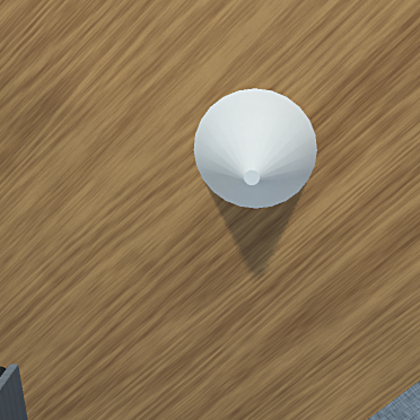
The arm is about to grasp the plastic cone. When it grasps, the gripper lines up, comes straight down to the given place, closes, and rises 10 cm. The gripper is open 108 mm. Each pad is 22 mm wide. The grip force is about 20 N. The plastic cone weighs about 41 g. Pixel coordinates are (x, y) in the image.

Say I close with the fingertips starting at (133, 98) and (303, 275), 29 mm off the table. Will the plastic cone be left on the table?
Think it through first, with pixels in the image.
Way in: clear.
The fingers overlap it by 10 mm from their tips.
They meet a corner or a slope.
That's too steep for friction to hold.
Answer: Yes.
